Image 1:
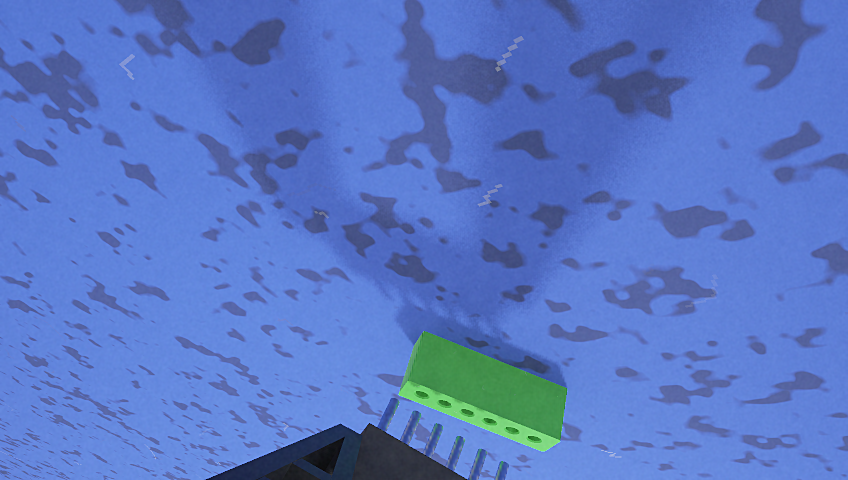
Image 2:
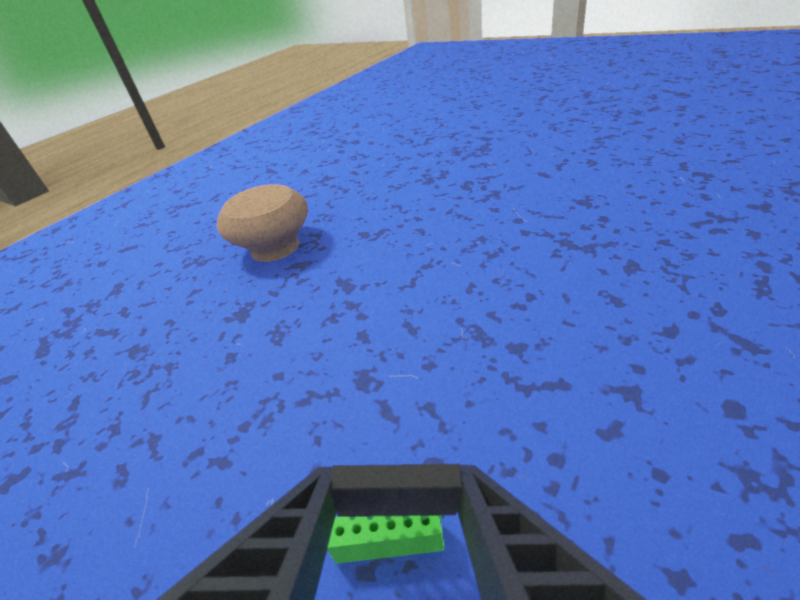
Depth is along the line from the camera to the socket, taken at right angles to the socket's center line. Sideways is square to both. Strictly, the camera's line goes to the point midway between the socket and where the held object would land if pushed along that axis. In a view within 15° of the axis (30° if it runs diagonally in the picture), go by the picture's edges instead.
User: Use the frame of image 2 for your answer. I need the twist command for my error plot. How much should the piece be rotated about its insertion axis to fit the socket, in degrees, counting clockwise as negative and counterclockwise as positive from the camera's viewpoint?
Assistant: 3°
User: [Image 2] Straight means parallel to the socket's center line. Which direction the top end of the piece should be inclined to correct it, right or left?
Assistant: It should be inclined to the left.
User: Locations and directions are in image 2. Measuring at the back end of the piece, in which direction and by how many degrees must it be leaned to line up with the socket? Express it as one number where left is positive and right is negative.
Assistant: +6°
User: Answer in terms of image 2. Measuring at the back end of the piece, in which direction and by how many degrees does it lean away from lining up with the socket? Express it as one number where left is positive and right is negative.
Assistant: -6°
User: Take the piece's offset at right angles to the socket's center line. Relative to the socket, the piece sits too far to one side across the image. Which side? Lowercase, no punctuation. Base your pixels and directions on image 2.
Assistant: right
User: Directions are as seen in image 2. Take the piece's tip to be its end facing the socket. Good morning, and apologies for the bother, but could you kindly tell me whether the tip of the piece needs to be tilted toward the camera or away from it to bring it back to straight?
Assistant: Toward
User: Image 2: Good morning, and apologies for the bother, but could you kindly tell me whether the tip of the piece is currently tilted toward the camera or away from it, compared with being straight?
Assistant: Away
